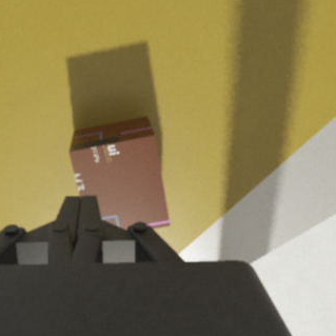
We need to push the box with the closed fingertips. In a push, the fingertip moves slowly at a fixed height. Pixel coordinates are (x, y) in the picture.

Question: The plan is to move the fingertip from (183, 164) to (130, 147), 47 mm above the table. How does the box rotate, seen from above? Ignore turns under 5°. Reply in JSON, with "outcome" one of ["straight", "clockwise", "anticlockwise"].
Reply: {"outcome": "anticlockwise"}
